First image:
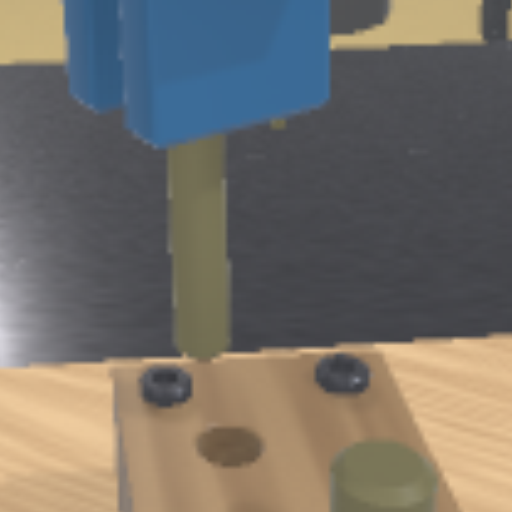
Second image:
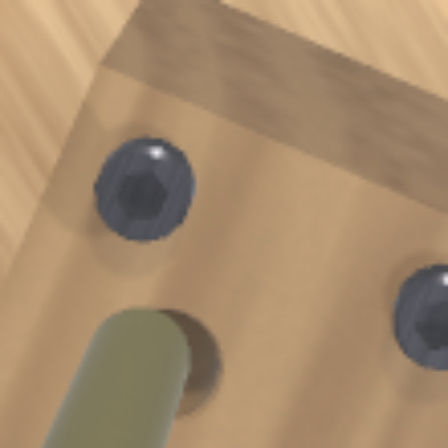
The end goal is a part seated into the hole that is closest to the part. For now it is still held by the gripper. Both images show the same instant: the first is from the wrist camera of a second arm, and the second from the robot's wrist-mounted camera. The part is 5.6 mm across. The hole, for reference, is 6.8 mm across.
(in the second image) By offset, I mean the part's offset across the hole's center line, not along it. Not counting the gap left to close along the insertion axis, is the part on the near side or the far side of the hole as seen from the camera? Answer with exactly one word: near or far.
near

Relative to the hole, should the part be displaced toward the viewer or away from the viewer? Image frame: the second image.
Away from the viewer

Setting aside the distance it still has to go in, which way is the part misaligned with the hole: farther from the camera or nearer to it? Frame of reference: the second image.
Nearer

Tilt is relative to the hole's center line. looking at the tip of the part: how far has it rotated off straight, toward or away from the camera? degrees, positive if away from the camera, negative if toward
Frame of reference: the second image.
+2°

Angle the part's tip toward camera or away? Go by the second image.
toward
